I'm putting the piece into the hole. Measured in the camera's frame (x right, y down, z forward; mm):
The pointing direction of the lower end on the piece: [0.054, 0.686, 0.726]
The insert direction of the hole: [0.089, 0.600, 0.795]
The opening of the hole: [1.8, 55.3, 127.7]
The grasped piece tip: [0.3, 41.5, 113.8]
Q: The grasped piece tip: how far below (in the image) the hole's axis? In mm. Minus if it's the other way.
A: -3

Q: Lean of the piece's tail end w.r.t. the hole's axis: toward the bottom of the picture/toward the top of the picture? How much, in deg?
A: Up, 6°

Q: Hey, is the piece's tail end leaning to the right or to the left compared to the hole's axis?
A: Right
